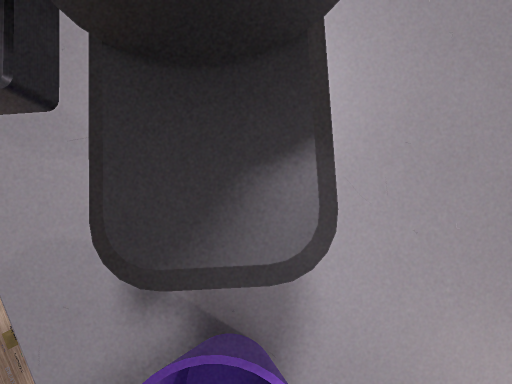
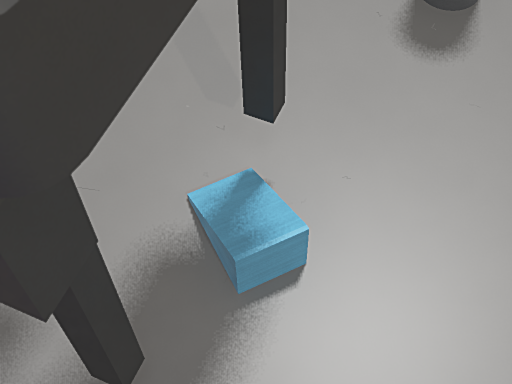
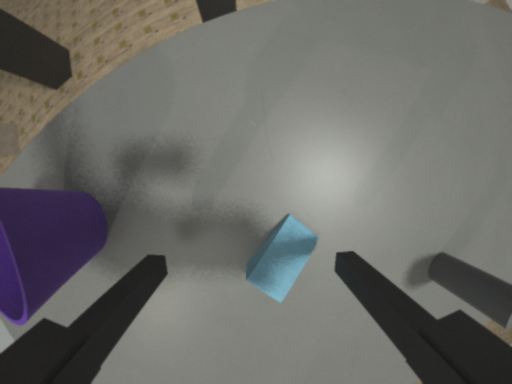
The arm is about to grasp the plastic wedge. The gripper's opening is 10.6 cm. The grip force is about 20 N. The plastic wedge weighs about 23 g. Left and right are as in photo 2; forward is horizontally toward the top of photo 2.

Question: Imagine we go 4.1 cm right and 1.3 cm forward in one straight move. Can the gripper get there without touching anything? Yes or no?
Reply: Yes
